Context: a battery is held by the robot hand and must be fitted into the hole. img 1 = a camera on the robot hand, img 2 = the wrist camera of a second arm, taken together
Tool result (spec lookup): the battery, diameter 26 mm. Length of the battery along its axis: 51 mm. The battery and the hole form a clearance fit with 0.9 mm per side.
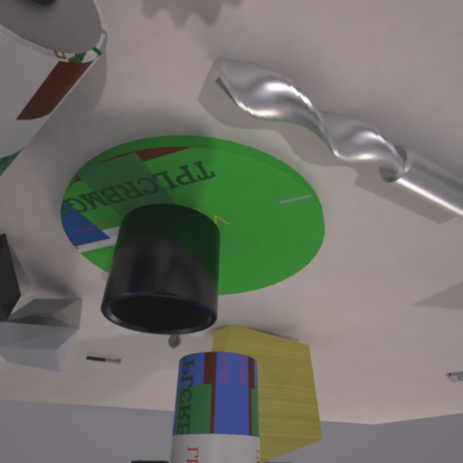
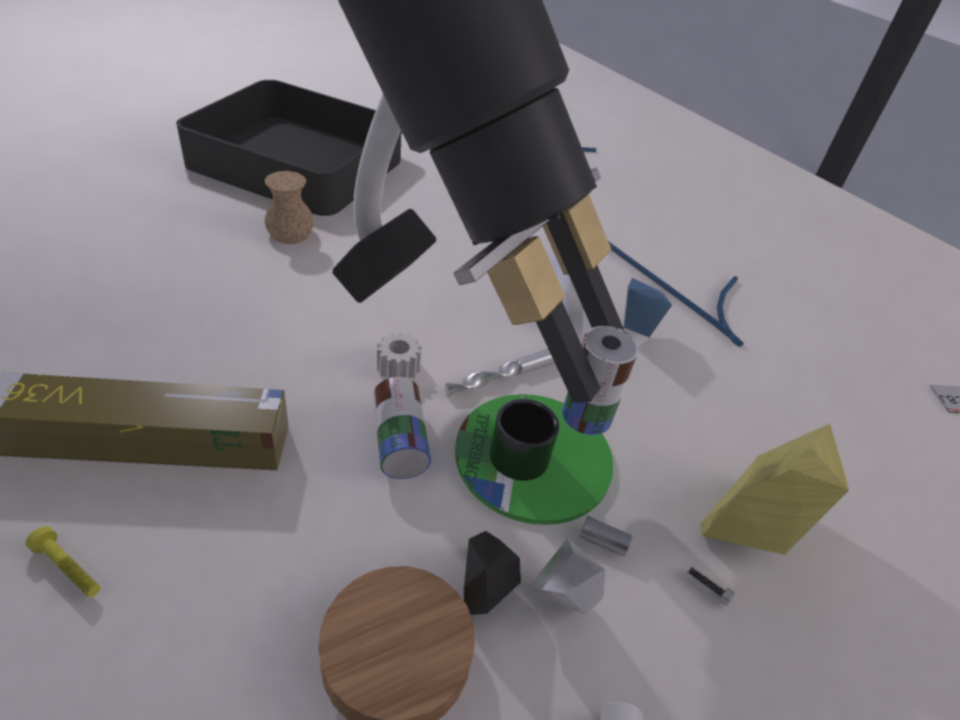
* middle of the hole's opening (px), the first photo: [160, 317]
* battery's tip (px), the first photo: [218, 361]
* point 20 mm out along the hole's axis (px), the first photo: [149, 393]
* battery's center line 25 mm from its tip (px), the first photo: [215, 450]
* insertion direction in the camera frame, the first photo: [0.01, -0.82, 0.57]
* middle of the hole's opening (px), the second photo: [528, 421]
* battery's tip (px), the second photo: [586, 416]
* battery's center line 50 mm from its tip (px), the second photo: [611, 343]
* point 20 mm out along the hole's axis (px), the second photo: [534, 394]
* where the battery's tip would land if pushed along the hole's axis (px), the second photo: [584, 423]
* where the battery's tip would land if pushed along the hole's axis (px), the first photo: [218, 343]

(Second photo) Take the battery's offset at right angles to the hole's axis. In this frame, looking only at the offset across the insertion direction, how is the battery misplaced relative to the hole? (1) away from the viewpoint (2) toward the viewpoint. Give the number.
1

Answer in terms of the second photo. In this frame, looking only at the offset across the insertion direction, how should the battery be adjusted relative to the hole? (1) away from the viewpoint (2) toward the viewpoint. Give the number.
2

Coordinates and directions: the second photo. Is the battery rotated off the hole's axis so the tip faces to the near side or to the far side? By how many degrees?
0°

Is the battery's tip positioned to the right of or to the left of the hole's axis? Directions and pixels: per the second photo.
right

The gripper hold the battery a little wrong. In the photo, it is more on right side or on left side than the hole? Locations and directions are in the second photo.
Right side

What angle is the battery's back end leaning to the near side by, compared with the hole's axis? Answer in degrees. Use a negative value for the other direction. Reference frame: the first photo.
0

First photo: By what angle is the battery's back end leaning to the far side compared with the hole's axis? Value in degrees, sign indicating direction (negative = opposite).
0
